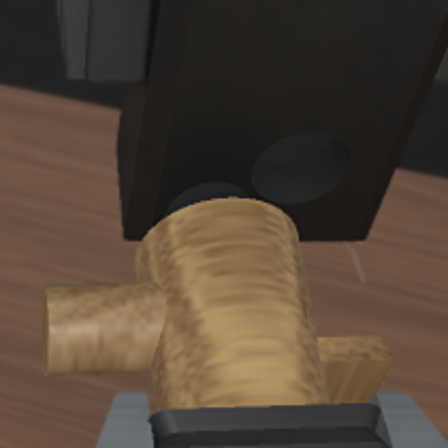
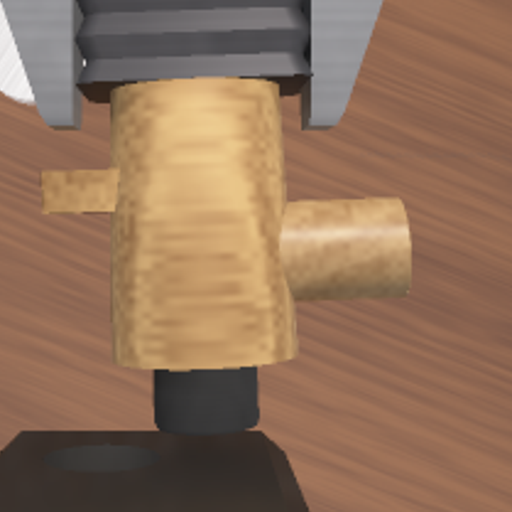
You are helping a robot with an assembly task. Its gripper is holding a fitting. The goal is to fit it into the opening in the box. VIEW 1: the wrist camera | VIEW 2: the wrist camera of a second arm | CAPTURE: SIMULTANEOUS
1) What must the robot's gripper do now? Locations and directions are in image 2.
Swing the fitting's tail end 2 degrees right, pivoting on its leading end. Move the fitting 8.4 mm left and 3.8 mm closer to the camera. Then push it straight in.

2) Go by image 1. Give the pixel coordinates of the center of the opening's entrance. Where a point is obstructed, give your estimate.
(300, 169)

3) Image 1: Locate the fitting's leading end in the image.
(208, 212)

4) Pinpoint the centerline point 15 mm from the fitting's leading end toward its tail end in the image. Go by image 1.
(229, 336)

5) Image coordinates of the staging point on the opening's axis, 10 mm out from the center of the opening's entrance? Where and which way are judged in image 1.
(314, 249)

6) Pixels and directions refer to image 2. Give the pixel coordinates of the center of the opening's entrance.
(102, 457)

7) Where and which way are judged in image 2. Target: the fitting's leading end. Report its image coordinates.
(207, 425)

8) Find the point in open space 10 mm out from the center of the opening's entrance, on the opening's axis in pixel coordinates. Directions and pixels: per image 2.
(103, 325)

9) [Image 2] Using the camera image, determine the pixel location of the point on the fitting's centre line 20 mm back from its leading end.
(197, 179)

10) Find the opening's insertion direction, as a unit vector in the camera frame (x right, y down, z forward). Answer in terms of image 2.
[0.00, 0.99, -0.13]

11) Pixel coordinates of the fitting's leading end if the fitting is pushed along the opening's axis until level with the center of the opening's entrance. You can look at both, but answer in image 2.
(207, 446)

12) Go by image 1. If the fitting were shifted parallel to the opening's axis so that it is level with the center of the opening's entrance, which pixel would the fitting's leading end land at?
(206, 200)
